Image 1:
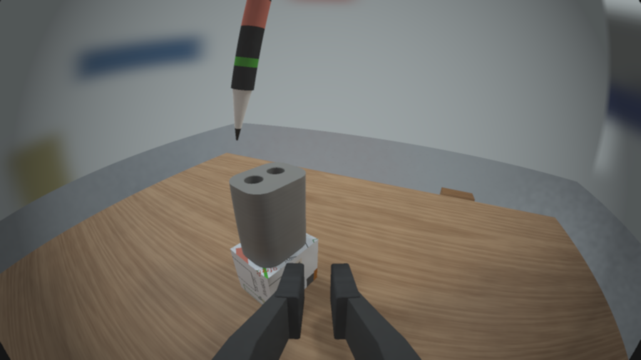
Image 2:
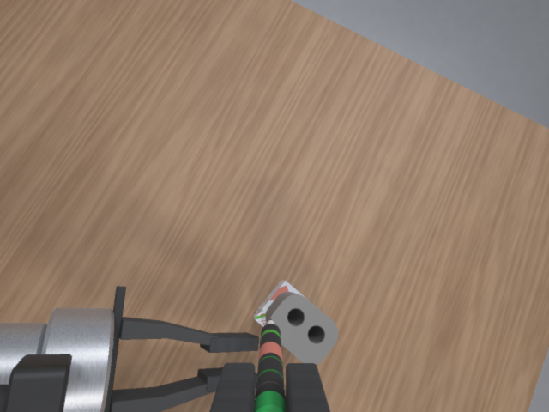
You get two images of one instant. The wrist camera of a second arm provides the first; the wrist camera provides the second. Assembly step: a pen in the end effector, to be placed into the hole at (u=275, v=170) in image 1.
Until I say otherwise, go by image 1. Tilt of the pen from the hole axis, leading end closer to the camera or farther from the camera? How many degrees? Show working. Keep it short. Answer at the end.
If it were straight, the pen would be seen about 76° from end-on
It's seen about 70° from end-on
Its tail end leans 76 - 70 = 6° closer to the camera, so its leading end points farther from the camera
=> farther, 6 degrees
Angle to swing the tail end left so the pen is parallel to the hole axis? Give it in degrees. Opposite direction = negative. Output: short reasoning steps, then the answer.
Leading end at (236, 140)
50 mm back along its center line: (251, 33)
If it were straight, that would be at (234, 35)
The difference has a component of 18.0 px right
At about 2.24 px/mm, that's 18.0 / 2.24 = 8.0 mm
Its tail end leans asin(8.0 / 50) = 9° that way, so its leading end points left
=> 9
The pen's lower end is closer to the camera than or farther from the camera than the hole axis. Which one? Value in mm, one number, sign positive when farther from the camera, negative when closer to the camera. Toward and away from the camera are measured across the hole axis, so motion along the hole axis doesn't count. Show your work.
Image 1: leading end at (236, 140), hole at (275, 170)
Image 2: leading end at (270, 319), hole at (316, 334)
Let g be the gap along the axis, d the offset away from image 1's camera, and s the offset to the right in image 1
s ≈ -20.5 mm
In image 1 it looks 15.6 mm out along the axis: 0.93 g + 0.38 d + 0.03 s = 15.6
In image 2 it looks 10.8 mm across the axis (down is positive): -0.79 d + 0.61 s = 10.8
Solving: g = 29.5 mm, d = -29.5 mm
=> -29.5
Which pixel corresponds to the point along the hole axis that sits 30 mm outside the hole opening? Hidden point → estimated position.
(273, 125)
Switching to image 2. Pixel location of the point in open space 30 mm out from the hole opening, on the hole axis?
(325, 342)
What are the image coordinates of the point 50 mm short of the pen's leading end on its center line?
(270, 350)
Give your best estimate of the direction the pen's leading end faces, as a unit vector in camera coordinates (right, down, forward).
[-0.01, 0.02, 1.00]
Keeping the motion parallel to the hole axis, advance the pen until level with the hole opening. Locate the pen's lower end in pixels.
(268, 314)
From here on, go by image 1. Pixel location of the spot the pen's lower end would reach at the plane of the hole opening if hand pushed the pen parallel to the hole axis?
(242, 194)
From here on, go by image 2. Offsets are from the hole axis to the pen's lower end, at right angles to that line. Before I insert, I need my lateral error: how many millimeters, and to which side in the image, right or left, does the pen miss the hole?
33.4 mm, left
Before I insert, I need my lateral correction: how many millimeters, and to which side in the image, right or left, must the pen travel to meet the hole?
33.4 mm, right
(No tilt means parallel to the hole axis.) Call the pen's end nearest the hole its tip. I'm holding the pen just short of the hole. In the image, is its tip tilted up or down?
Up
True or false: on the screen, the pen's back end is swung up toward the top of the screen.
False
